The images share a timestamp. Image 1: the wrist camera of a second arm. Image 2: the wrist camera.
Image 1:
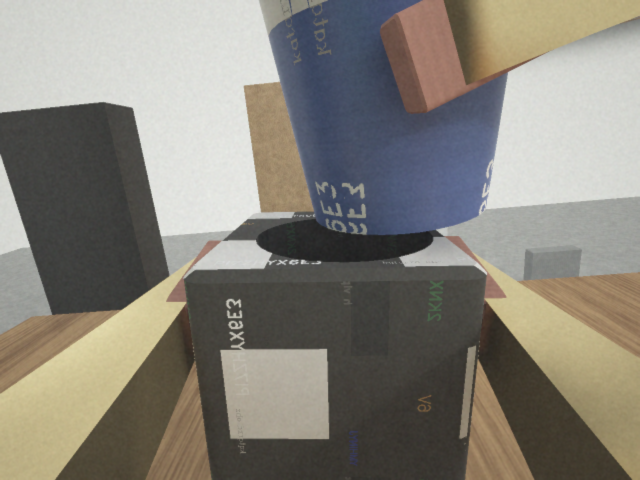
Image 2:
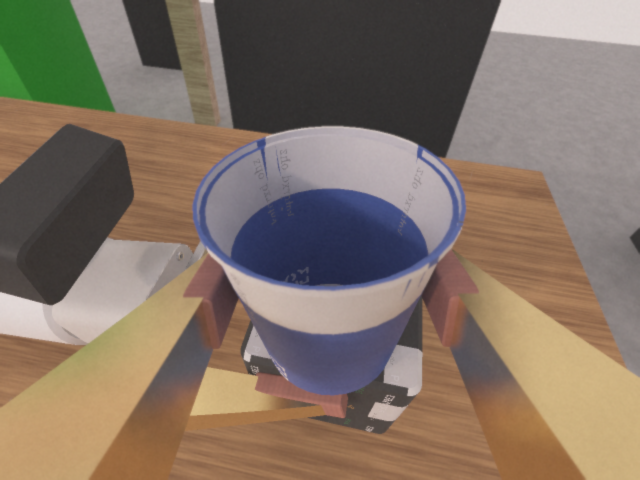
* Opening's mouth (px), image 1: (343, 234)
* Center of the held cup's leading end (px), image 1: (396, 206)
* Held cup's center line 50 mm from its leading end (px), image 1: (384, 13)
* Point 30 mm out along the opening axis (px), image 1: (342, 128)
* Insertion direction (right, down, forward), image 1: [0.03, 0.97, 0.26]
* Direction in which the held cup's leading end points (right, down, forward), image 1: [0.13, 0.93, 0.33]
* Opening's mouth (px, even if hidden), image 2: (328, 304)
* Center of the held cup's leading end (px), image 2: (330, 332)
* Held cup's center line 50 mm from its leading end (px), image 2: (328, 239)
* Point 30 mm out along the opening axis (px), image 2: (332, 264)
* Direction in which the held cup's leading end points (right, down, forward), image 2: [0.03, 0.72, 0.69]
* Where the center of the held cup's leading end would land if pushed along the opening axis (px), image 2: (329, 340)
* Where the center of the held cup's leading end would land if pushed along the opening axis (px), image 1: (395, 230)

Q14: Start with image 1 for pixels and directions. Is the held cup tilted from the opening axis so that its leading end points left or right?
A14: Right

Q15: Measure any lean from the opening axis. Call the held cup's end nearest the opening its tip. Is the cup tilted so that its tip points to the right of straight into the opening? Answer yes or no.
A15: yes

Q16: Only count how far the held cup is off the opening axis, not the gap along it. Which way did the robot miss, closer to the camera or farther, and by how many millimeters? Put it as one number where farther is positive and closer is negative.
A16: +4.8 mm

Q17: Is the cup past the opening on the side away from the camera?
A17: Yes

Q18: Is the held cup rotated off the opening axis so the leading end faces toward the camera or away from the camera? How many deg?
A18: Away, 5 degrees

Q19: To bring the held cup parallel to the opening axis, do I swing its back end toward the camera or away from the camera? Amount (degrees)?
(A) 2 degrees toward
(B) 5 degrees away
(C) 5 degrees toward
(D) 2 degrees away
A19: B

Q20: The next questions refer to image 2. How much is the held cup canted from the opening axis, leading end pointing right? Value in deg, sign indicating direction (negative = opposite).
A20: 4
